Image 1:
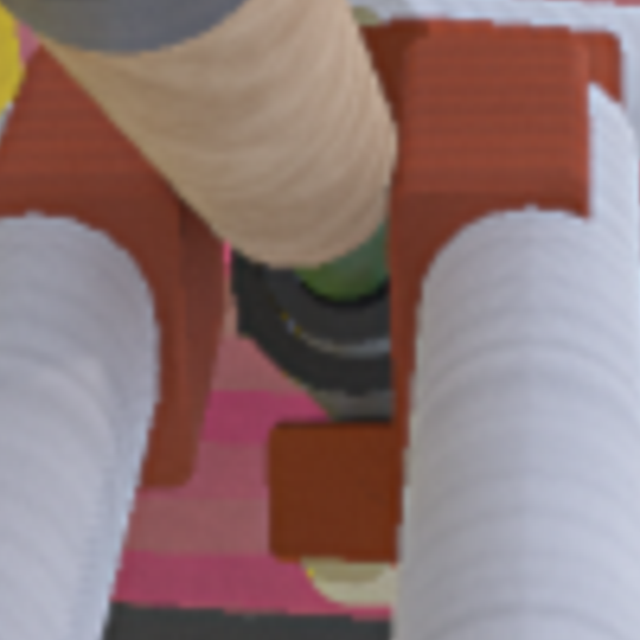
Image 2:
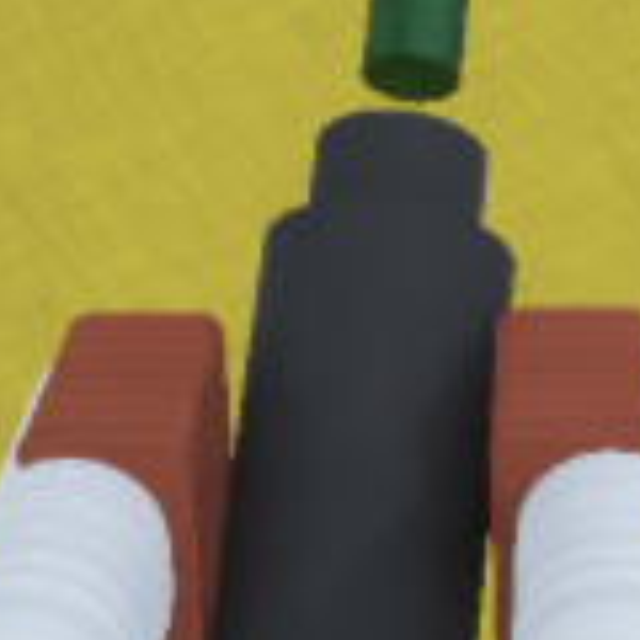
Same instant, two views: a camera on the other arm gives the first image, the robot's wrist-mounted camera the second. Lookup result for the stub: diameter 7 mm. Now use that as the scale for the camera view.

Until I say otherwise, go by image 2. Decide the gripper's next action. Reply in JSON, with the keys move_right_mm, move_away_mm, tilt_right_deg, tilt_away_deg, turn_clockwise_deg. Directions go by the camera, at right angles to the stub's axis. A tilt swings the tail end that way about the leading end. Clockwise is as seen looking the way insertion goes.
{"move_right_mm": 0.0, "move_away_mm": -0.1, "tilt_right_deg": 1, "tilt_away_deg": 0, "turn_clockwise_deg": 0}
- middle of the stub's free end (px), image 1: [344, 243]
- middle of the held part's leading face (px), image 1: [349, 252]
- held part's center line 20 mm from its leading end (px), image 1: [369, 286]
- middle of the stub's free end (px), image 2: [410, 78]
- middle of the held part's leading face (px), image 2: [403, 148]
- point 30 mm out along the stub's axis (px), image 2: [367, 482]
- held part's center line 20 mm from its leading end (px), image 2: [370, 416]
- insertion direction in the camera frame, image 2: [0.07, -0.93, 0.37]
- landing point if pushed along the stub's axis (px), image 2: [410, 79]
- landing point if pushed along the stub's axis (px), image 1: [343, 243]
